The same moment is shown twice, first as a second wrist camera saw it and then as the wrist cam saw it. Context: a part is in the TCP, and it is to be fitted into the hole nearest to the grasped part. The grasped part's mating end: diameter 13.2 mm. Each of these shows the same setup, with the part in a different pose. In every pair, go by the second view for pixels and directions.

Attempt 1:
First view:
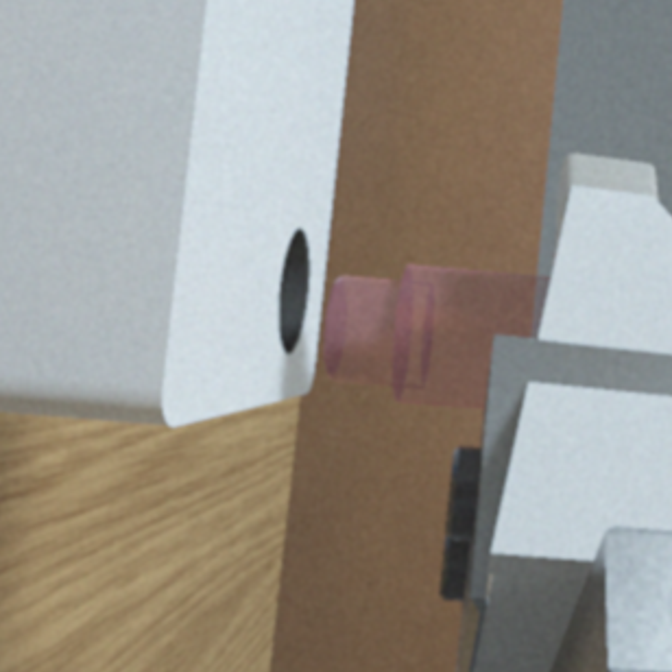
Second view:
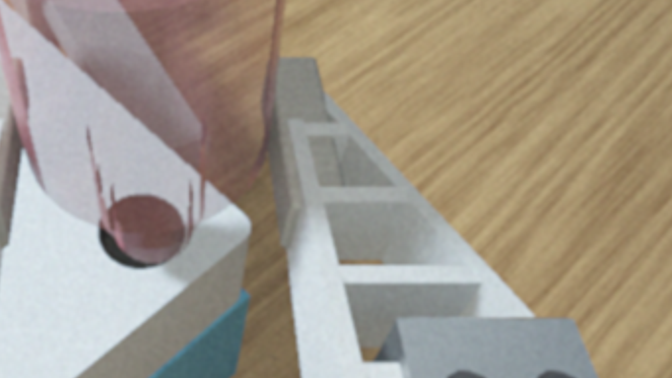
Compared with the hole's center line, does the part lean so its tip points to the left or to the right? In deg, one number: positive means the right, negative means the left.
1.7

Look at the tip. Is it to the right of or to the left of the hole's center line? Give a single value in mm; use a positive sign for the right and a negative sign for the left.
2.2
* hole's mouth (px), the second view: (141, 230)

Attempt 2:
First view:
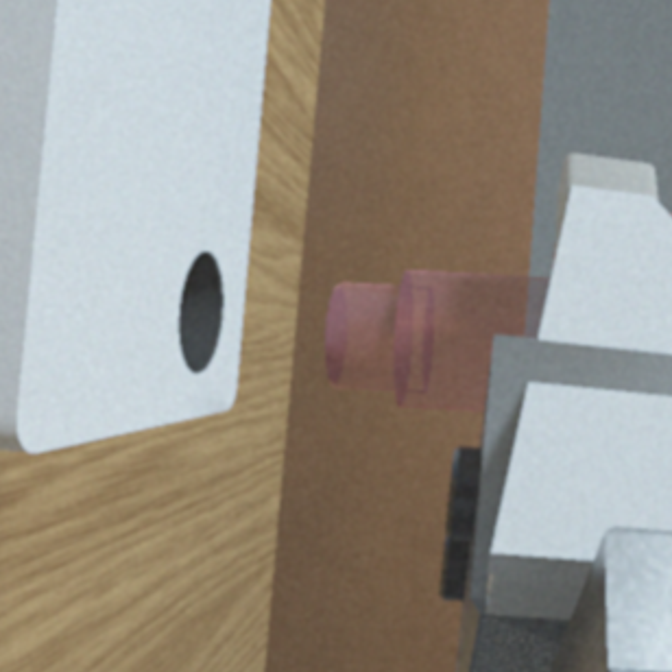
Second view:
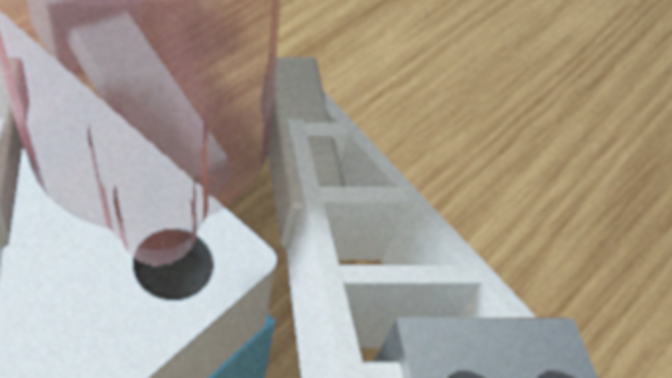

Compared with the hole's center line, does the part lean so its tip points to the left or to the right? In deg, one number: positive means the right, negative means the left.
1.6

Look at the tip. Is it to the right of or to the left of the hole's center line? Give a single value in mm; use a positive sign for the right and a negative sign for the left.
-2.4
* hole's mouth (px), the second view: (173, 263)
